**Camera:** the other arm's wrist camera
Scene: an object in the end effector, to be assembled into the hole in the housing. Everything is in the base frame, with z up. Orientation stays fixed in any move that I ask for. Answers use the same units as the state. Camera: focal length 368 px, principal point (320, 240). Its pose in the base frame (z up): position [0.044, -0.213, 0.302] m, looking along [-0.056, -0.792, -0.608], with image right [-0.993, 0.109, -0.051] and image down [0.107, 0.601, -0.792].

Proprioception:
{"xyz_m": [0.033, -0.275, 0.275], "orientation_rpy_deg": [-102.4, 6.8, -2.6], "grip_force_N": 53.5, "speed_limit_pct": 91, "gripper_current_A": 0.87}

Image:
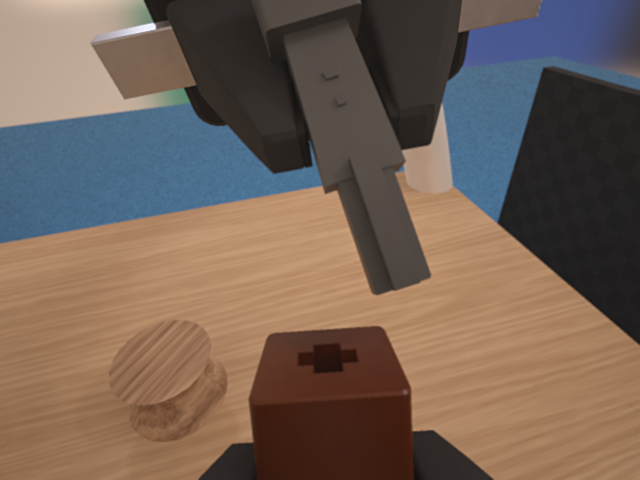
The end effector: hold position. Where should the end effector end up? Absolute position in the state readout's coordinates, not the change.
[0.033, -0.275, 0.275]
